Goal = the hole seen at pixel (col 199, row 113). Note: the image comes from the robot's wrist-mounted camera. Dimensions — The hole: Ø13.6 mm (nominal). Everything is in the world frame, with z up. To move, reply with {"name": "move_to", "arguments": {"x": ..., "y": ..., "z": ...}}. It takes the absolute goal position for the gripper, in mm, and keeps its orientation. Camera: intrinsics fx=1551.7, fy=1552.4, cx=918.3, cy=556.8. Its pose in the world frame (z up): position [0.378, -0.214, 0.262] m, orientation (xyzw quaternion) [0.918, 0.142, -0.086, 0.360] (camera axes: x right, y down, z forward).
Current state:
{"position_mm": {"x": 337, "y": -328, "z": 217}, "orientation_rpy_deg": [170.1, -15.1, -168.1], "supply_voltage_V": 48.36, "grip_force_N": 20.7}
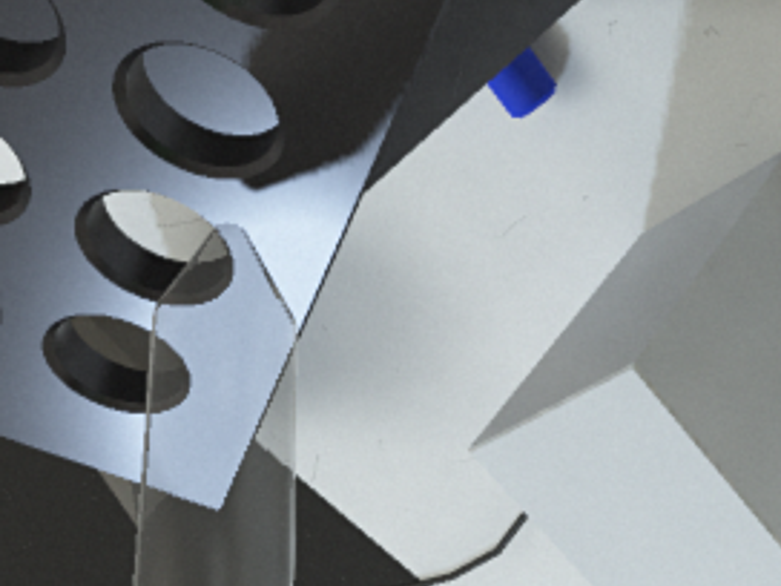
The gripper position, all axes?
{"x": 337, "y": -328, "z": 217}
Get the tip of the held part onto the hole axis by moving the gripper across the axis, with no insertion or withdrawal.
{"name": "move_to", "arguments": {"x": 335, "y": -317, "z": 219}}
